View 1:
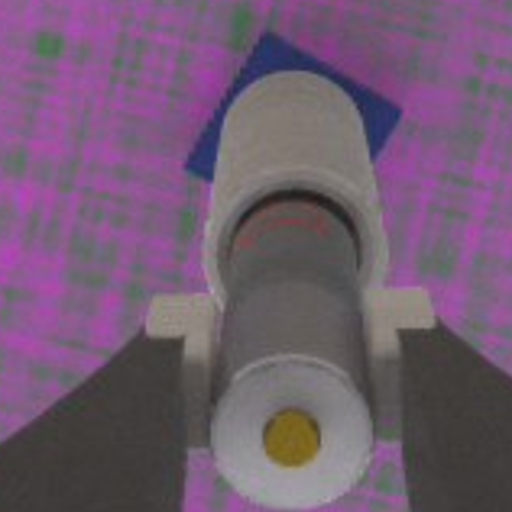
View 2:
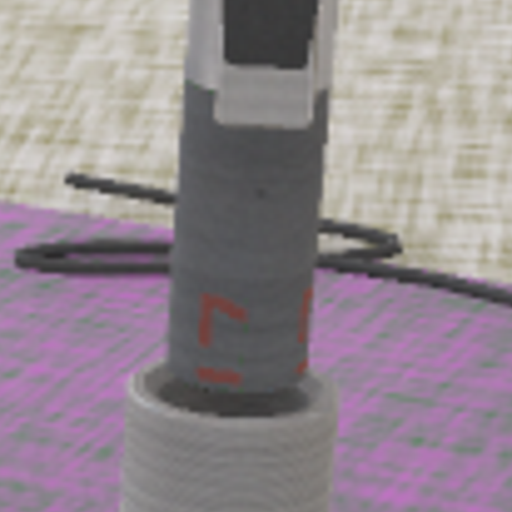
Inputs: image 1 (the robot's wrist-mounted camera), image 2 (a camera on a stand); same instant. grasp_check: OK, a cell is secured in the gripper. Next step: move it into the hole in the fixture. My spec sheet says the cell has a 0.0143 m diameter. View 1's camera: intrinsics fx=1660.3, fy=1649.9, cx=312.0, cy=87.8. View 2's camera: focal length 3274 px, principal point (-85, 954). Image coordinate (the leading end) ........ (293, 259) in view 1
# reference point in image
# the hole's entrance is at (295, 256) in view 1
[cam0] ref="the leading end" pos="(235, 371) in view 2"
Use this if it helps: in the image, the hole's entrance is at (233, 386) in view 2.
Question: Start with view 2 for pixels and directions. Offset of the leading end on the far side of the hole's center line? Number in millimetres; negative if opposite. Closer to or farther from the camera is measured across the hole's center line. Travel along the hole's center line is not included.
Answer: 0
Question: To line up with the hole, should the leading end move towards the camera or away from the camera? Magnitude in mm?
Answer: 0 mm
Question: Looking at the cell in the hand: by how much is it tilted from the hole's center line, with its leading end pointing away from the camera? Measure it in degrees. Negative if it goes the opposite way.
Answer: 0
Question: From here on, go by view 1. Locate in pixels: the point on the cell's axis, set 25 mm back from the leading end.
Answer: (292, 334)
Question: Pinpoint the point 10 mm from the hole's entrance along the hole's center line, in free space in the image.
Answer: (295, 283)
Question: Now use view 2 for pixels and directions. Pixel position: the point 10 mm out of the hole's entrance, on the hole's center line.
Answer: (240, 290)
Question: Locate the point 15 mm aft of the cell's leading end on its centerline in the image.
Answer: (246, 226)
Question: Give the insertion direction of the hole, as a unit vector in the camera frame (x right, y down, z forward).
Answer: [-0.02, 0.87, 0.50]
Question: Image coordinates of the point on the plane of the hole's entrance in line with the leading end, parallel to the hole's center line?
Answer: (234, 385)
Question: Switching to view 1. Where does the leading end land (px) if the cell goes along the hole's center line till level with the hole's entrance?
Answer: (293, 255)
